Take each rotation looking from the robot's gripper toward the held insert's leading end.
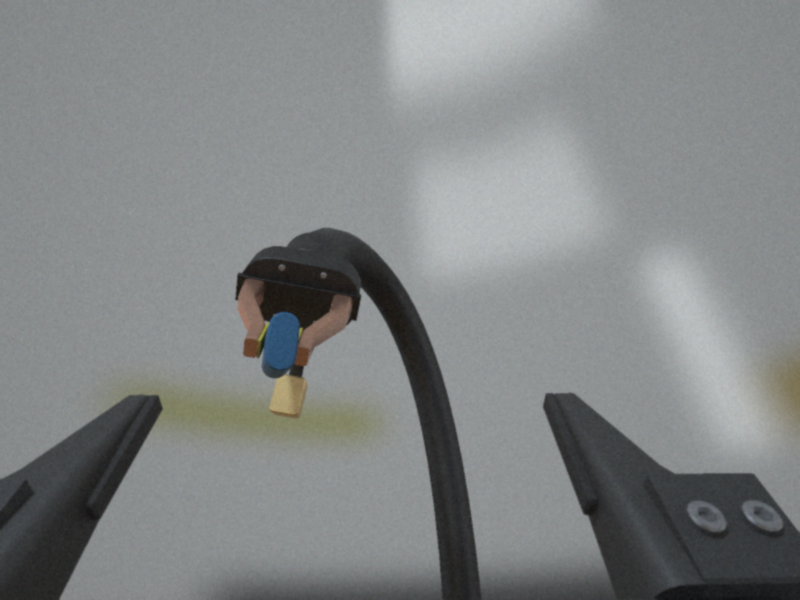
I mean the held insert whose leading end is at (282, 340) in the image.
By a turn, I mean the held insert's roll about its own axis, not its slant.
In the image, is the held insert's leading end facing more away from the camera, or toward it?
toward

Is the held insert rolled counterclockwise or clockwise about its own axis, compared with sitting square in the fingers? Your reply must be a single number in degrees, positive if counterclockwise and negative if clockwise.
-4

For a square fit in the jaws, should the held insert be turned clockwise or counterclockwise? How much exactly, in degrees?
4° counterclockwise
